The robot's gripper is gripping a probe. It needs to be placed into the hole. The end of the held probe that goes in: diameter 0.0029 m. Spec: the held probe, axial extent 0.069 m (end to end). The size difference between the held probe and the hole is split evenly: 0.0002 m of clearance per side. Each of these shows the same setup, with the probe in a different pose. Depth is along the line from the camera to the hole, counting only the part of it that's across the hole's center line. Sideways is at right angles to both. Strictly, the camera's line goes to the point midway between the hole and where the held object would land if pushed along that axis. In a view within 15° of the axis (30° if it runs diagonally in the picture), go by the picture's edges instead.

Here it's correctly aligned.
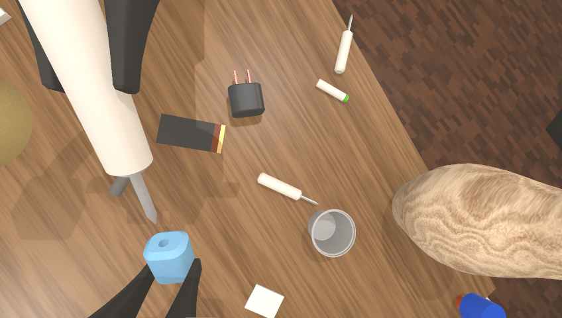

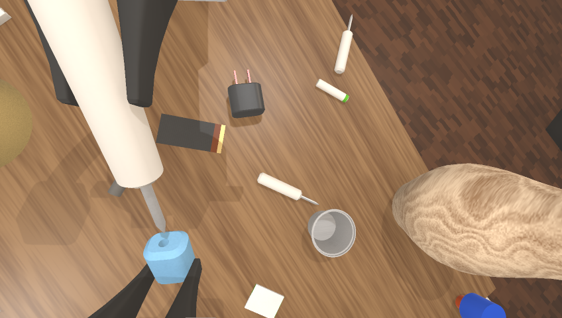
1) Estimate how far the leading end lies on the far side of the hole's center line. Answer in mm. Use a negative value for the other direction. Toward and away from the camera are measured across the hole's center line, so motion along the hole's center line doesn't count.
-2.9
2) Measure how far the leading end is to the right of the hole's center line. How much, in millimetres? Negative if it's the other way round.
1.3
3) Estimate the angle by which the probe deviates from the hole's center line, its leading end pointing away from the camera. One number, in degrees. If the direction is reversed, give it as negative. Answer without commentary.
0
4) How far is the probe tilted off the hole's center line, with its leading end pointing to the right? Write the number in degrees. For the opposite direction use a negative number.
0
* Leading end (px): [164, 232]
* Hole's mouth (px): [163, 242]

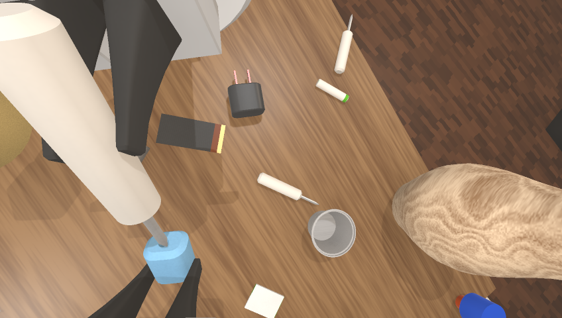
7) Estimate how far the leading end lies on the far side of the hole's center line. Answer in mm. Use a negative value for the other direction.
-3.0
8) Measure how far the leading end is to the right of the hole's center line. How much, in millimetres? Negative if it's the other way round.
0.5
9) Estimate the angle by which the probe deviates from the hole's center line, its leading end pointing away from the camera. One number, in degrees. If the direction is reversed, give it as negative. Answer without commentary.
9
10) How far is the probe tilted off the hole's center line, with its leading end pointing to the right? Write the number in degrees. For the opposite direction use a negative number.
6
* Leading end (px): [166, 246]
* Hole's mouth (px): [163, 242]

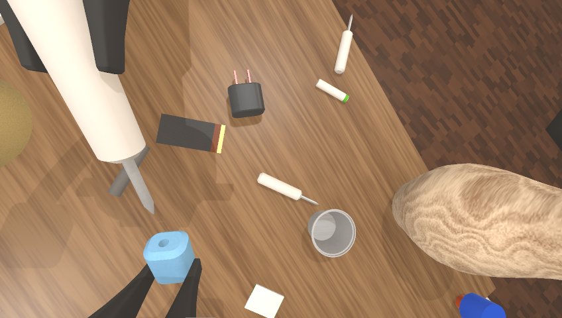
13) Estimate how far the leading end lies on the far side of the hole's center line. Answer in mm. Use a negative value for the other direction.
0.8
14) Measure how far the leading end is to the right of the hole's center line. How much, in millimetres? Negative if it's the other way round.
0.5
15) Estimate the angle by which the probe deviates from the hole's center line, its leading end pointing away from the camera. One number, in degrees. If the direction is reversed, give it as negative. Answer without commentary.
-2
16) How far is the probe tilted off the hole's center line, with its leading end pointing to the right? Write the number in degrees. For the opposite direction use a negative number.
2
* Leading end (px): [153, 213]
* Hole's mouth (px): [163, 242]

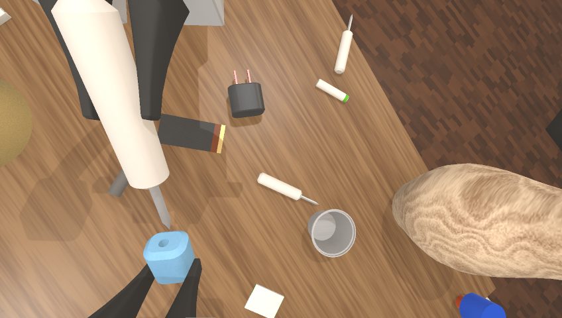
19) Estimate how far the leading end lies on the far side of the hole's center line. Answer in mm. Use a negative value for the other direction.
4.7
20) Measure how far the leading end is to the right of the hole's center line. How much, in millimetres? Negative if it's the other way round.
3.3
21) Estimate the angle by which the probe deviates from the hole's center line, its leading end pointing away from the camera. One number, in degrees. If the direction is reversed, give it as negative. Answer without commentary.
0
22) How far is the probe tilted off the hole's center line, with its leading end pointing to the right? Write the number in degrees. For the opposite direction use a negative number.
0
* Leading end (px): [169, 228]
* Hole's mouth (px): [163, 242]

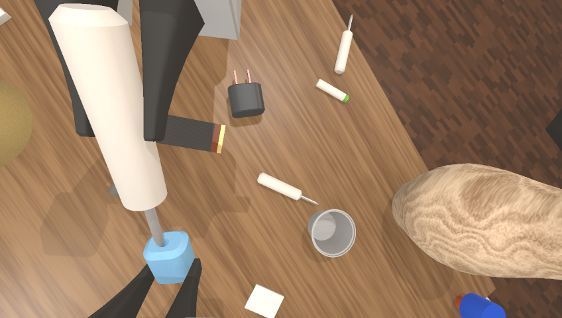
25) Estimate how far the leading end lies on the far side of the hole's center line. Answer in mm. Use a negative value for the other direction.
-1.1
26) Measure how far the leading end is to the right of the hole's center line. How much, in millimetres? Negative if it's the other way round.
-1.1
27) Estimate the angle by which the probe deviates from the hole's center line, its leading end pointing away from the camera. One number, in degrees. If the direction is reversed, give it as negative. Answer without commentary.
4
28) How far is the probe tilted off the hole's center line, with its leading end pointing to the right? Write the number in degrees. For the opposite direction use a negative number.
-3
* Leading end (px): [161, 246]
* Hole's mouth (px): [163, 242]
